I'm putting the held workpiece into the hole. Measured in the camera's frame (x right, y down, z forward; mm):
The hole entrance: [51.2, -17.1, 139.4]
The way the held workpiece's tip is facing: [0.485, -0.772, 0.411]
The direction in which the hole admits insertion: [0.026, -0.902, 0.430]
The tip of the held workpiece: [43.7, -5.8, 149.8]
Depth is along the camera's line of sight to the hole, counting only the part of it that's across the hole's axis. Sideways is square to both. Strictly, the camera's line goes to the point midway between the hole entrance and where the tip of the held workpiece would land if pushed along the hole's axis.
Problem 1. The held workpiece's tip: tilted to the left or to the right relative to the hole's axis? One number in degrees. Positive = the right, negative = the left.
25

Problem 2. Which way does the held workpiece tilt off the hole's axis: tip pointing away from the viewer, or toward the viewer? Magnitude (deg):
12° away

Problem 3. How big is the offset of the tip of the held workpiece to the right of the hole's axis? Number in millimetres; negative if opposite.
-11.8

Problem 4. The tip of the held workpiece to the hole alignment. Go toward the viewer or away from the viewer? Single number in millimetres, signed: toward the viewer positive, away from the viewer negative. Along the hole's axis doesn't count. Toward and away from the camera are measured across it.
10.9
